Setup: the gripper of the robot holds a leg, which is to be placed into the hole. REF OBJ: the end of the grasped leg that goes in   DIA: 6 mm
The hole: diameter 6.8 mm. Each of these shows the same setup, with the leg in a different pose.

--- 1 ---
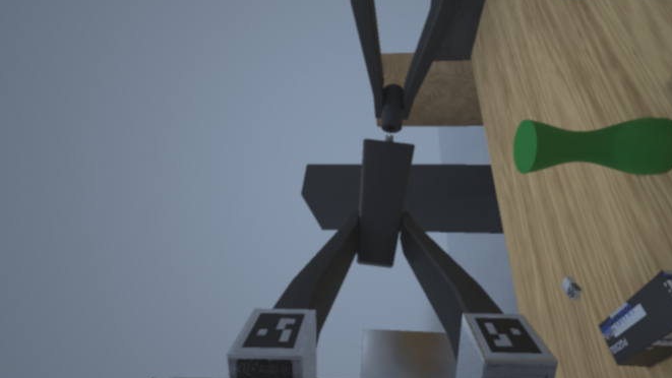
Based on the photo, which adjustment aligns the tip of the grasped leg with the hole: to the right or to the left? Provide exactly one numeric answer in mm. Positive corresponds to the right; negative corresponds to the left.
1.1
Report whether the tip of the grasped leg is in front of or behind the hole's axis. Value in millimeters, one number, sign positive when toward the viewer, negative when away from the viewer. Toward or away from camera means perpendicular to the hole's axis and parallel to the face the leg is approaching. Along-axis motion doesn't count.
0.5
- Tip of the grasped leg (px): [389, 136]

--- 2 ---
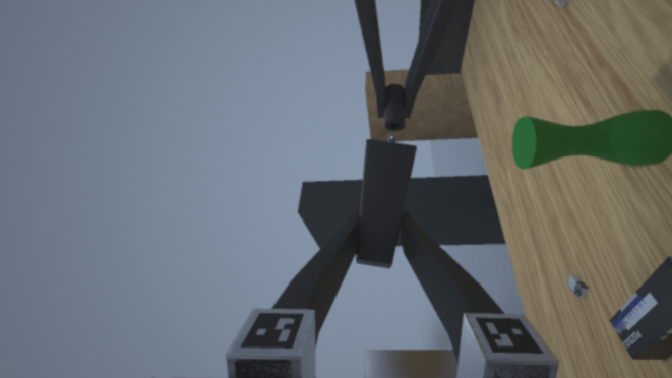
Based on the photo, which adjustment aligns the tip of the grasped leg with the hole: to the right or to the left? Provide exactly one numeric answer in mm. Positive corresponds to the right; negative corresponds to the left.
1.9
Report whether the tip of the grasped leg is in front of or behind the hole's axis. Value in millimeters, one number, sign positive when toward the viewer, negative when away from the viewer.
0.2
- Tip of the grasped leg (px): [392, 138]

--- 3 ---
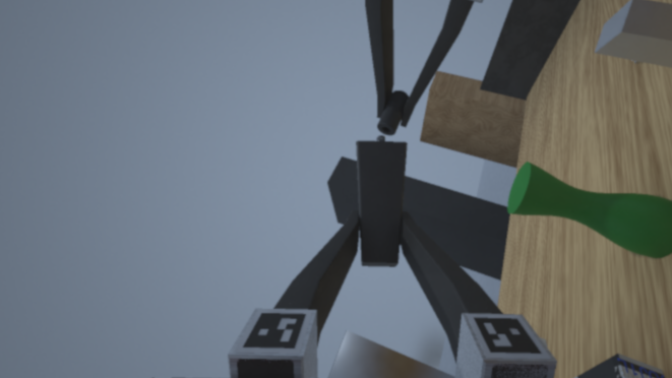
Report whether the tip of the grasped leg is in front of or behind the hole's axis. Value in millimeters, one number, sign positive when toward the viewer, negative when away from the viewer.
8.1
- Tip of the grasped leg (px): [381, 137]

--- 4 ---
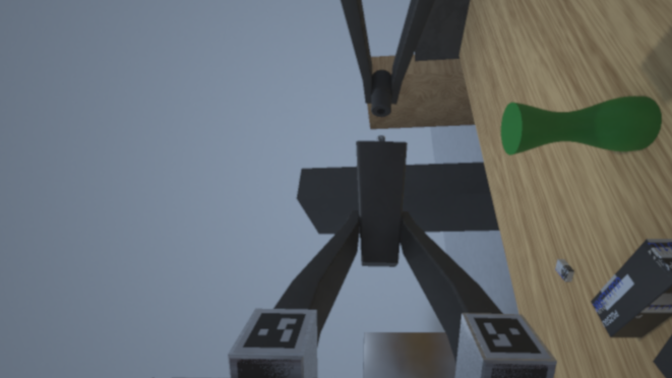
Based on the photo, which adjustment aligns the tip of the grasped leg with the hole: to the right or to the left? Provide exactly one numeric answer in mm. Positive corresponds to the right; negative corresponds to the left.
0.0
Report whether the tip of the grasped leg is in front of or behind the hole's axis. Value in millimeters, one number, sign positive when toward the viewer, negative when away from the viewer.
0.0
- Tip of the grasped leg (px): [381, 137]
